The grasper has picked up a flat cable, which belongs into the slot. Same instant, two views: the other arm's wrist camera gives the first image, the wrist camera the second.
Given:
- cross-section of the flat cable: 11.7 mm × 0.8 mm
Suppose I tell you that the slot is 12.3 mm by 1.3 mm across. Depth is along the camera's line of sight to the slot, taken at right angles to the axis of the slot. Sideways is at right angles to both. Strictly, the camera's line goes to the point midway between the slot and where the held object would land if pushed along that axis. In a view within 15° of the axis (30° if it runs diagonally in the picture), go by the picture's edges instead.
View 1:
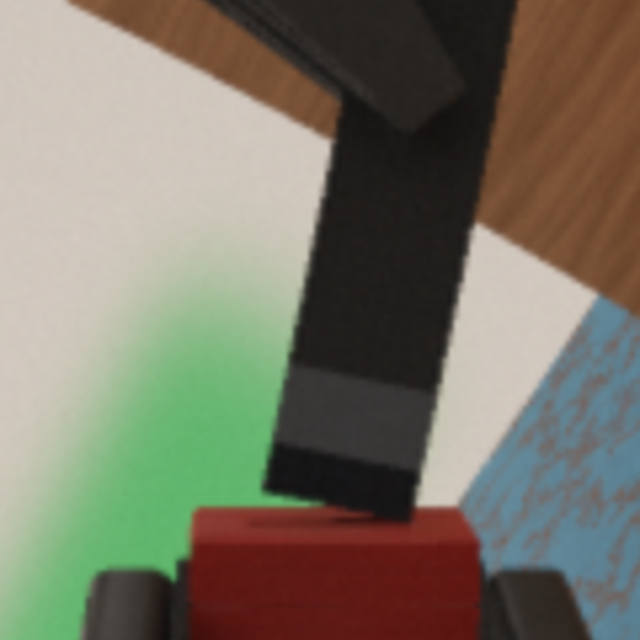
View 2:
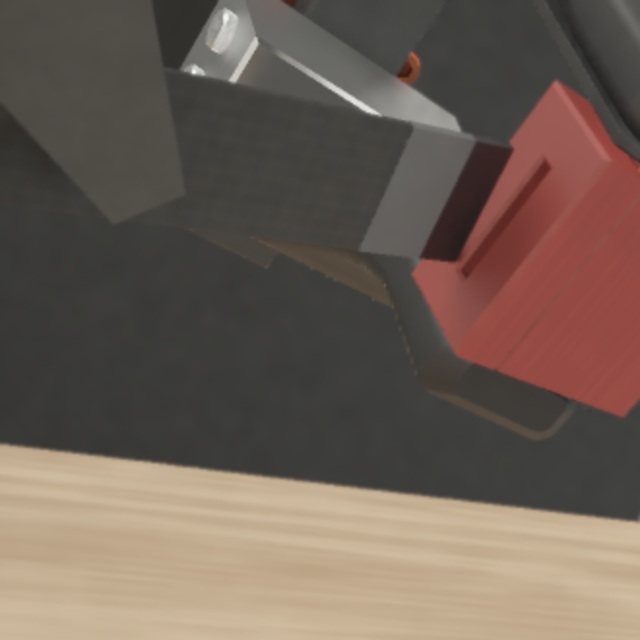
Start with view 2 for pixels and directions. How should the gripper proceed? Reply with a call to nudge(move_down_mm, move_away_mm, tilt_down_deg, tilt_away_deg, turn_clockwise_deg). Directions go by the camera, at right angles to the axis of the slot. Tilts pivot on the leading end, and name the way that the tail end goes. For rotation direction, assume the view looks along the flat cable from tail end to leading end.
nudge(0.3, -1.4, -13, 1, 0)
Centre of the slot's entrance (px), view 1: (331, 521)
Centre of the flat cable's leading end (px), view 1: (336, 507)
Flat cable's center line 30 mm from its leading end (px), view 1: (415, 122)
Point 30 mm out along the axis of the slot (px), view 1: (333, 128)
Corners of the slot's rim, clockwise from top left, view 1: (252, 519), (410, 519), (411, 523), (252, 523)
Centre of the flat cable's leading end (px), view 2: (481, 205)
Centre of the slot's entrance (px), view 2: (501, 220)
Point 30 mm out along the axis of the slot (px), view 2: (176, 54)
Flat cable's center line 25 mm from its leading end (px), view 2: (203, 157)
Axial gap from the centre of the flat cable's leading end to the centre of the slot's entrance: 1.4 mm
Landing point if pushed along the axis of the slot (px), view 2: (493, 211)
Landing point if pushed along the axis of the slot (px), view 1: (335, 525)
